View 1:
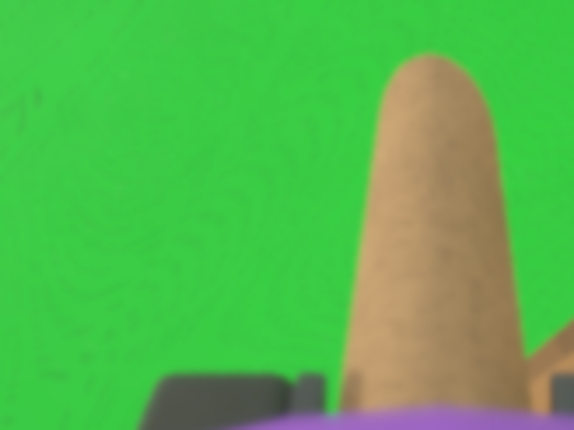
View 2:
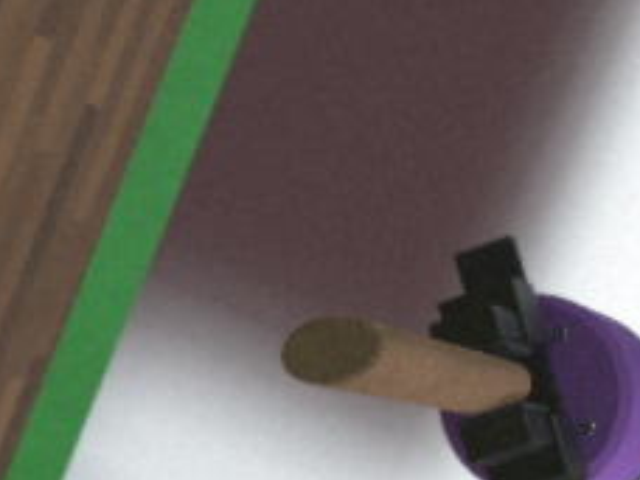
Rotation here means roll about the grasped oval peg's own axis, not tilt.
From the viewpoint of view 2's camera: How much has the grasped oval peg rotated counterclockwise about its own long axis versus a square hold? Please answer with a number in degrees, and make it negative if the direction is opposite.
-8
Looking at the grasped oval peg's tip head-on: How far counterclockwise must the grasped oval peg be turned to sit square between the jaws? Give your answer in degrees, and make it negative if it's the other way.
8
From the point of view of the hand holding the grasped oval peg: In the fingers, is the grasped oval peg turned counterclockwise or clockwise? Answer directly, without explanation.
counterclockwise
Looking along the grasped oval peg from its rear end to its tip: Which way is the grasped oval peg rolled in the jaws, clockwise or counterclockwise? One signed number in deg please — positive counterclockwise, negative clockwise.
8
